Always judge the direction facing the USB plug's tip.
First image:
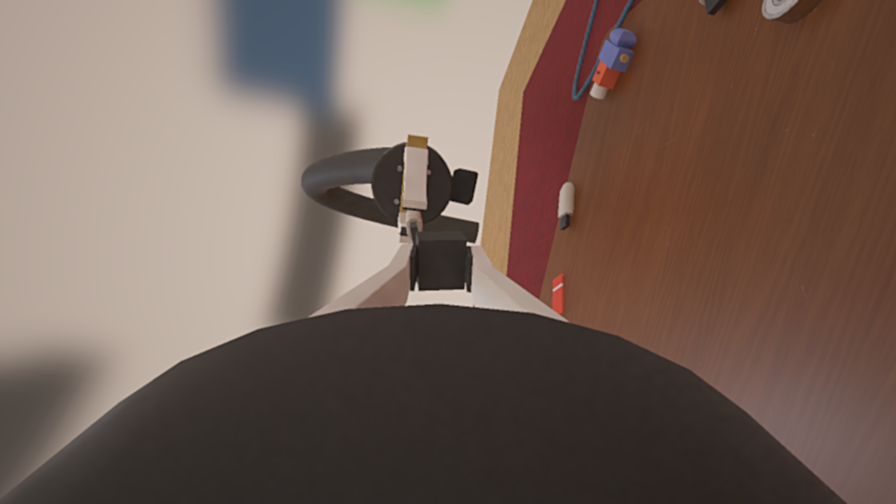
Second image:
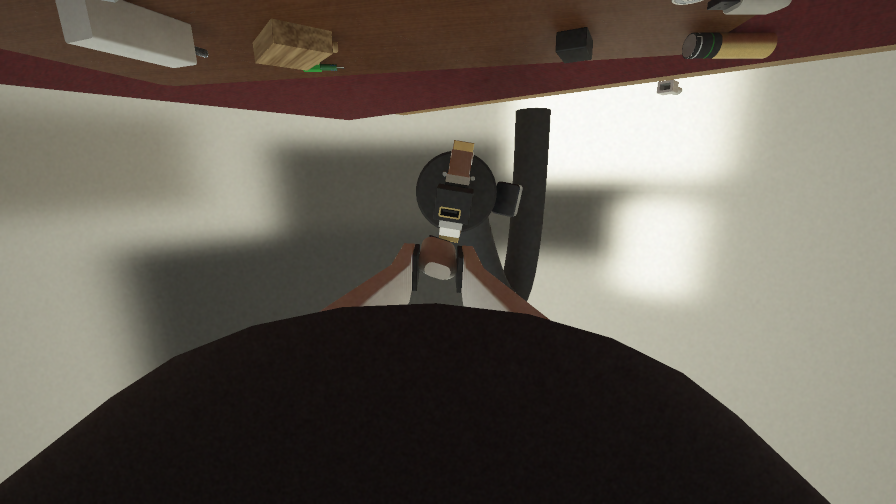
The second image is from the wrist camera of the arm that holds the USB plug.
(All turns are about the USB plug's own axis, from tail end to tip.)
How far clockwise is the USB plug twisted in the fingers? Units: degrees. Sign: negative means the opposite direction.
-16.0
